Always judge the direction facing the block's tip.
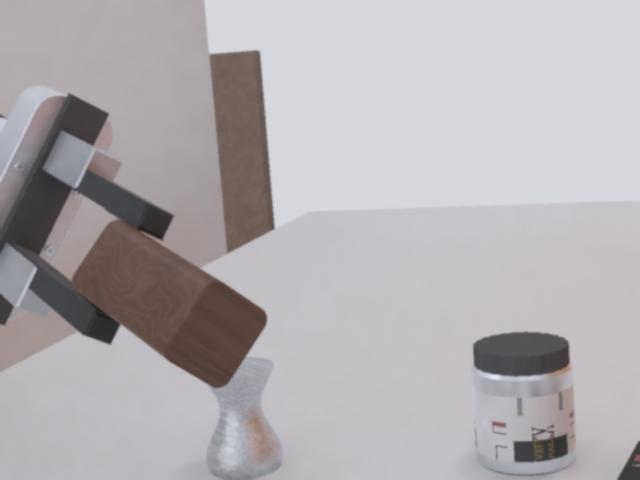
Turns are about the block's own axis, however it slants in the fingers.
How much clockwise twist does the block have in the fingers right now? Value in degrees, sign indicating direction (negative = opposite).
9
